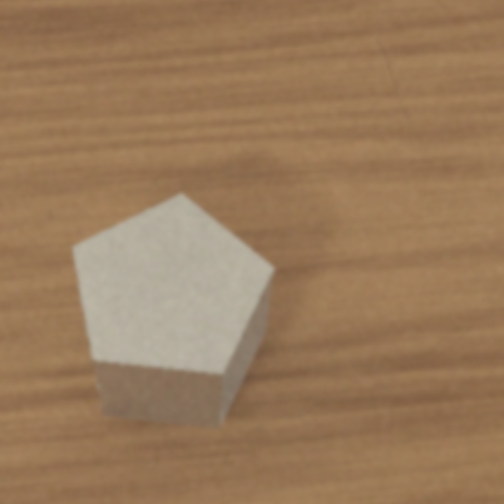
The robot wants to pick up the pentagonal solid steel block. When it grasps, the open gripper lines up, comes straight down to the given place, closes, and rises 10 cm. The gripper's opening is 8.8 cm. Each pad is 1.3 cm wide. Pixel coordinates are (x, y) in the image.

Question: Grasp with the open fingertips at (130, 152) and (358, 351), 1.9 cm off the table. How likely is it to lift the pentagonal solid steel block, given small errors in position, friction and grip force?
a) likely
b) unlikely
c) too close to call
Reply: c
